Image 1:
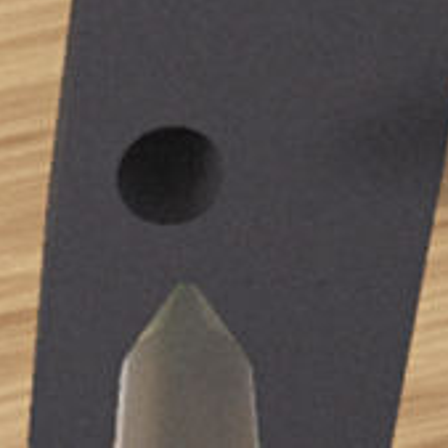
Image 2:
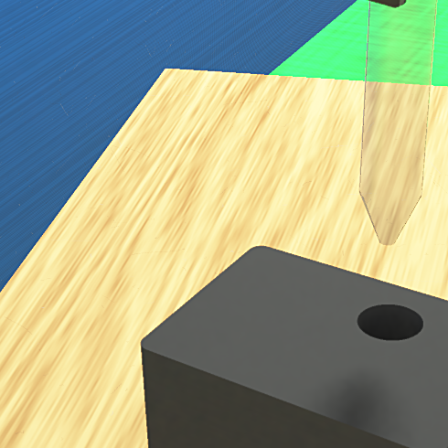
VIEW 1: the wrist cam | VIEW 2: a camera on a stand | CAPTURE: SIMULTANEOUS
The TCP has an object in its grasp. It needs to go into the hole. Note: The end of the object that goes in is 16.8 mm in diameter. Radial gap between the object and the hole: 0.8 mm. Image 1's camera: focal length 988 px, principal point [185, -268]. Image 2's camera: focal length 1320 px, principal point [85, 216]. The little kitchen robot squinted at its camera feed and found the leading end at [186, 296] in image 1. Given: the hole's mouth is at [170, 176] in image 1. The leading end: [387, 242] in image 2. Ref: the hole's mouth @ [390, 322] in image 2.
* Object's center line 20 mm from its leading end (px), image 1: [186, 414]
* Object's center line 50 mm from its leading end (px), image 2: [398, 68]
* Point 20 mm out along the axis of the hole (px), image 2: [392, 262]
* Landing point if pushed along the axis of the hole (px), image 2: [384, 321]
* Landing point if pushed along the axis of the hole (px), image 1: [172, 184]
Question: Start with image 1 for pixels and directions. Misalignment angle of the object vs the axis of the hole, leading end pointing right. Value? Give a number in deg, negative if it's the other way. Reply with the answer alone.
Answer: 5
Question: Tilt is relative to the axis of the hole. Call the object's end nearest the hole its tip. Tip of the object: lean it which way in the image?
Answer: Left
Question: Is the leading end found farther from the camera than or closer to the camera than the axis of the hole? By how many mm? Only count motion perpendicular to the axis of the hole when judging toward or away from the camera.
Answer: Farther, 1.6 mm
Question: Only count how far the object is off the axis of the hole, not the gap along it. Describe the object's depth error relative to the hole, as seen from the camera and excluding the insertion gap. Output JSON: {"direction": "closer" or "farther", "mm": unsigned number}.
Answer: {"direction": "farther", "mm": 1.6}
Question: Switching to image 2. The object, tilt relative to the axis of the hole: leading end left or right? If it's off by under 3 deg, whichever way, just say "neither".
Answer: neither
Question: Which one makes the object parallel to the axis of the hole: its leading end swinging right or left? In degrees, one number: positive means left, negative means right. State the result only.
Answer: -2
